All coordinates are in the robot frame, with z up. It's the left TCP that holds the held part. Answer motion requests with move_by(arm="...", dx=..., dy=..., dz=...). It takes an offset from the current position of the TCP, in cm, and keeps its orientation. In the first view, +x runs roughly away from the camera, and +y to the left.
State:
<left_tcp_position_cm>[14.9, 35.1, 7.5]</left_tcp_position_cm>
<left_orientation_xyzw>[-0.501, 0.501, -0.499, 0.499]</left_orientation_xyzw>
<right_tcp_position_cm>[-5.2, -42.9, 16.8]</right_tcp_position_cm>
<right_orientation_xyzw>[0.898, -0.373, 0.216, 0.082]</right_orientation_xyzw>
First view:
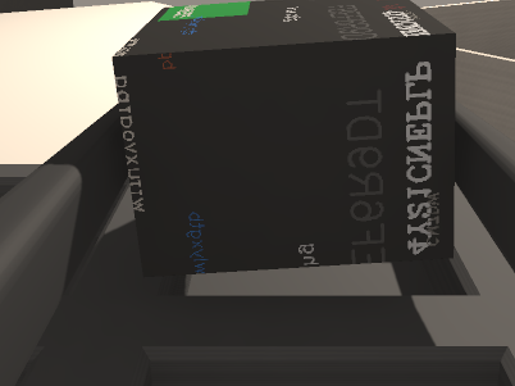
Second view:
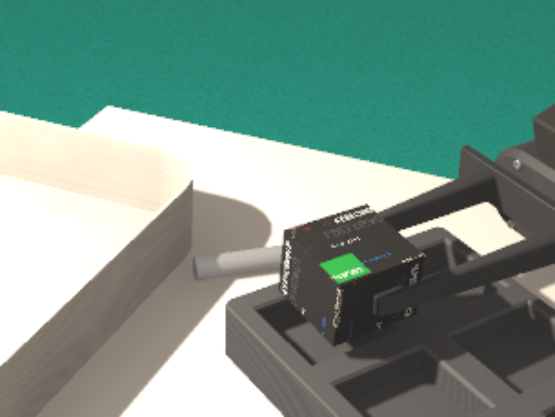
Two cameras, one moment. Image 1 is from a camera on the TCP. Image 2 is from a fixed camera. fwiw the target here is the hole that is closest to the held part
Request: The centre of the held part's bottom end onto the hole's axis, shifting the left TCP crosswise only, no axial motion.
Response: move_by(arm="left", dx=0.8, dy=-0.4, dz=0.0)

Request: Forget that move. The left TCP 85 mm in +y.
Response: move_by(arm="left", dx=0.0, dy=8.5, dz=0.0)
